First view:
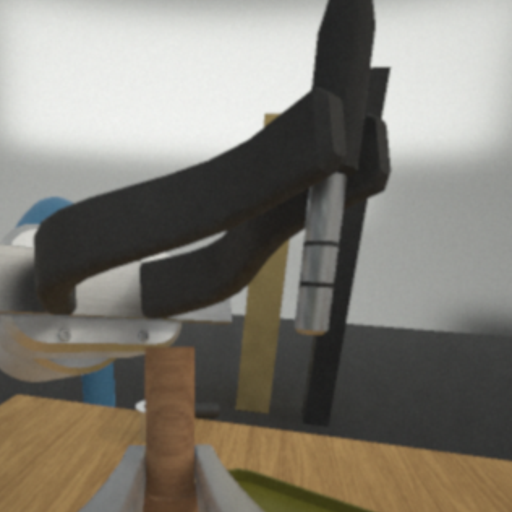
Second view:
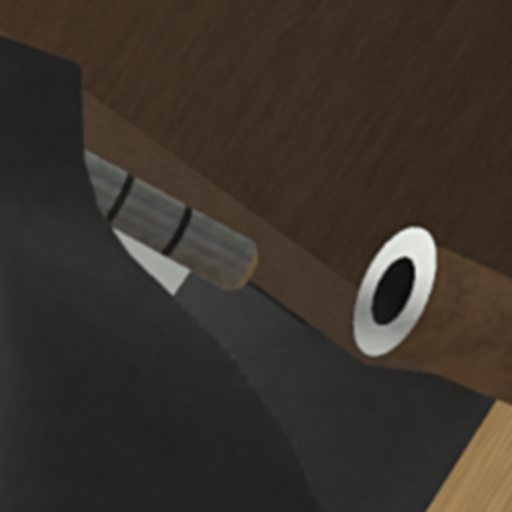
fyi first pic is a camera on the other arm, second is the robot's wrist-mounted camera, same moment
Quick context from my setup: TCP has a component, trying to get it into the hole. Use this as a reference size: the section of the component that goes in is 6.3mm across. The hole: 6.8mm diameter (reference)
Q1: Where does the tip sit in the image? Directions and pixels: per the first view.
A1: (309, 333)
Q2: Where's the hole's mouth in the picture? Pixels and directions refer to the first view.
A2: (169, 347)
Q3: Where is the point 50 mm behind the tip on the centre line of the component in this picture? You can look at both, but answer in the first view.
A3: (343, 51)
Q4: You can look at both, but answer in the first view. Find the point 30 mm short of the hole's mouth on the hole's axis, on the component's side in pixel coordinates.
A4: (168, 204)
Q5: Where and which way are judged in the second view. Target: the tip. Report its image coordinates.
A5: (248, 270)
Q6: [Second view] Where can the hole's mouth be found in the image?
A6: (393, 291)
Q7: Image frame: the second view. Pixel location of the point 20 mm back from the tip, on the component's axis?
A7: (93, 186)
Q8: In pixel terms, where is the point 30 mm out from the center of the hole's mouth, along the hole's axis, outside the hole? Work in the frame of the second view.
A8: (92, 160)
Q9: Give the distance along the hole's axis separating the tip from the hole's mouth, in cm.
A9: 0.25 cm
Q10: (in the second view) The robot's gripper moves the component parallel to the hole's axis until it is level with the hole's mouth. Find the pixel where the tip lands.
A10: (267, 278)
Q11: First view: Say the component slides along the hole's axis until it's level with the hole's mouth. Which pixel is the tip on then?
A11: (309, 346)
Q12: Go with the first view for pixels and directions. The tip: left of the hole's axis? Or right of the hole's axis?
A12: right
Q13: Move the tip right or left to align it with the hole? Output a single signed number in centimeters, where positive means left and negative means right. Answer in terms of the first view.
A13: 2.87
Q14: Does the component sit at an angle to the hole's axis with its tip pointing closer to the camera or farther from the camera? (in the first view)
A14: farther
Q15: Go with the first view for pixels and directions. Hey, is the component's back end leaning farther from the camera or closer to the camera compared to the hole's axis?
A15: closer
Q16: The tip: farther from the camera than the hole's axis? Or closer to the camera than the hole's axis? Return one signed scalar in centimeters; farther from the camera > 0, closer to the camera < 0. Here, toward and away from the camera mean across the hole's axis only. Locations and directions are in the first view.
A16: -0.21
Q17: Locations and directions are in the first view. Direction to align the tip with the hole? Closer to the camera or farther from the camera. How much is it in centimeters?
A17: farther, 0.21 cm
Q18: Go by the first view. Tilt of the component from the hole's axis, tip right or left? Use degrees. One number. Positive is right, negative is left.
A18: -5
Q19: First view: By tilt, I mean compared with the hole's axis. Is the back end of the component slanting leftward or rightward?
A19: It slants rightward.
